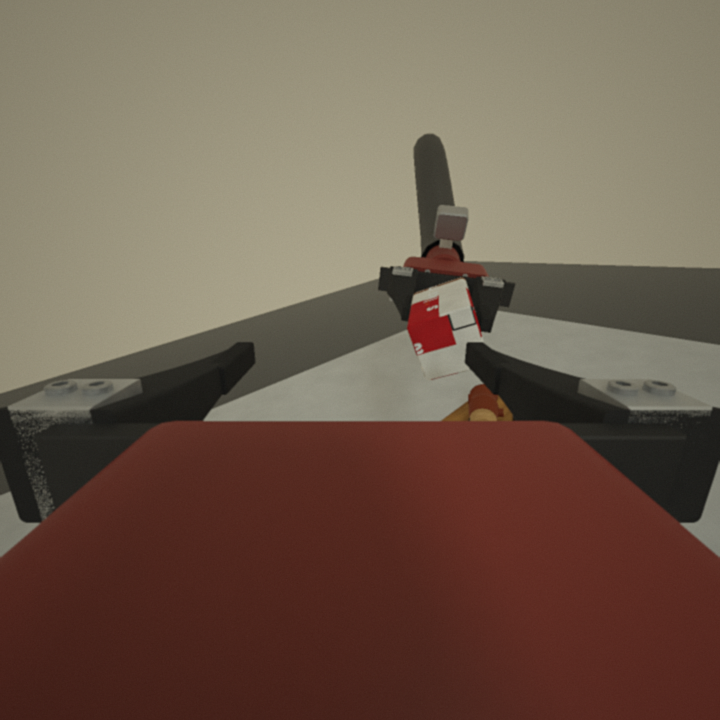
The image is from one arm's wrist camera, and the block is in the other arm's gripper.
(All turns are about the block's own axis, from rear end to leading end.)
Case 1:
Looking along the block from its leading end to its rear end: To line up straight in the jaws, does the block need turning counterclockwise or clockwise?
clockwise
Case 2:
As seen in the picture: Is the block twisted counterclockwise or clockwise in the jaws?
counterclockwise
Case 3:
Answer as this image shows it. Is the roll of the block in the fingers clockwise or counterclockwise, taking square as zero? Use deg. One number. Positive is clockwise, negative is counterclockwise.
-27
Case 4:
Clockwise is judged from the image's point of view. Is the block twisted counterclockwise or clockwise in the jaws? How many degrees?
counterclockwise, 27°
